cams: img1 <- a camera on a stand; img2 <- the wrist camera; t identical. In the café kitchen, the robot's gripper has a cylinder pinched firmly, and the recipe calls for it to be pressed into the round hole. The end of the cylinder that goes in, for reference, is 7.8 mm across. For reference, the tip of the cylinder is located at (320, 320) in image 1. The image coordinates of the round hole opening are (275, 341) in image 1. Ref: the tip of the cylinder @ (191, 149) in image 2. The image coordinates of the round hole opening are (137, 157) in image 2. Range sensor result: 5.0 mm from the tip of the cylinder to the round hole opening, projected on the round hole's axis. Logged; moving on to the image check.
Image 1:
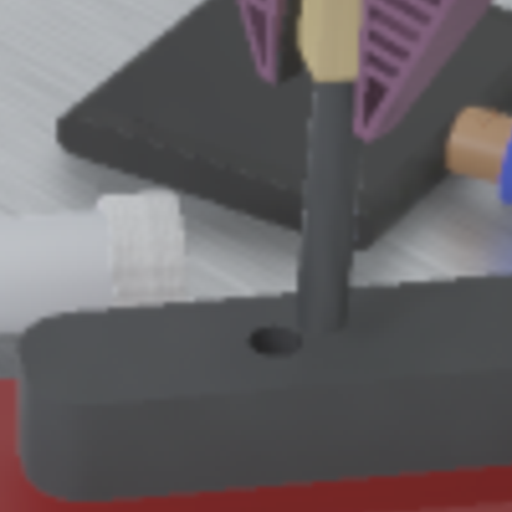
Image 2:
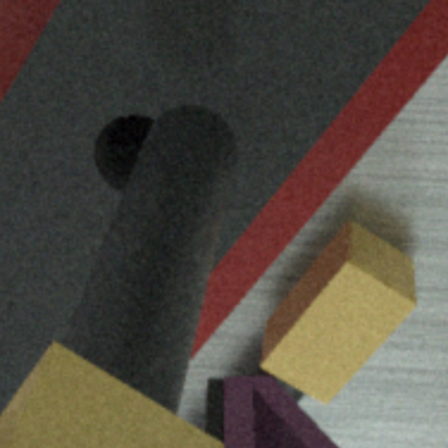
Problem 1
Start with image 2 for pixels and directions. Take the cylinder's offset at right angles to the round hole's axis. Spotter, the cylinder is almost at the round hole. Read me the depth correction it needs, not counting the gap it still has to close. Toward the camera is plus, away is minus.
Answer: -5 mm
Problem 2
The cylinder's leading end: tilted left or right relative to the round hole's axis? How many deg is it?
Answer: 1 deg right
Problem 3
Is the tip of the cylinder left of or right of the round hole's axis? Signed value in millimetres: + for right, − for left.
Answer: +4
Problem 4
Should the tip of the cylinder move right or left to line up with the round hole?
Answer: left
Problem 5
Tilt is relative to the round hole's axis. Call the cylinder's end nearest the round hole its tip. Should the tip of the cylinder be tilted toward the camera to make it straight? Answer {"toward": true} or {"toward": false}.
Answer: {"toward": true}
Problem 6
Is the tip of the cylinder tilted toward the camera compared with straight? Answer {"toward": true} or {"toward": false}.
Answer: {"toward": false}
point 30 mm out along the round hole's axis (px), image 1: (286, 170)
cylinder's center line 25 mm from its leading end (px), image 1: (333, 174)
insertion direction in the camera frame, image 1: [0.05, 0.78, 0.63]
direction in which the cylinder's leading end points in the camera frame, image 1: [0.03, 0.79, 0.61]
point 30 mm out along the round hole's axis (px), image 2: (70, 339)
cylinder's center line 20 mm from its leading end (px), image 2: (156, 258)
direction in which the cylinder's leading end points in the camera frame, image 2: [0.10, -0.58, 0.81]
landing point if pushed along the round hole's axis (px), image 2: (198, 125)
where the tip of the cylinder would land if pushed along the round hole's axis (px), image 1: (318, 348)
